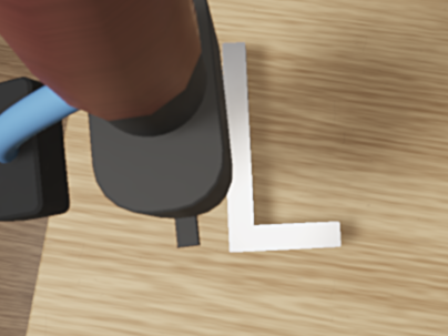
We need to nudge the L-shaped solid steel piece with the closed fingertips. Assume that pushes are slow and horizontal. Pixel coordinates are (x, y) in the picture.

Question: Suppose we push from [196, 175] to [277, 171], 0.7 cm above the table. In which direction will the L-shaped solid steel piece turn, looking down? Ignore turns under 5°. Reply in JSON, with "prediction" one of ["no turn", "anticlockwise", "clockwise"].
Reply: {"prediction": "no turn"}

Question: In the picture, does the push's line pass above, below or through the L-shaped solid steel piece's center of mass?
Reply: Through it

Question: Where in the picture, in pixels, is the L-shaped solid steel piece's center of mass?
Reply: [254, 172]

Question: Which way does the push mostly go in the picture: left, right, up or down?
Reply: right
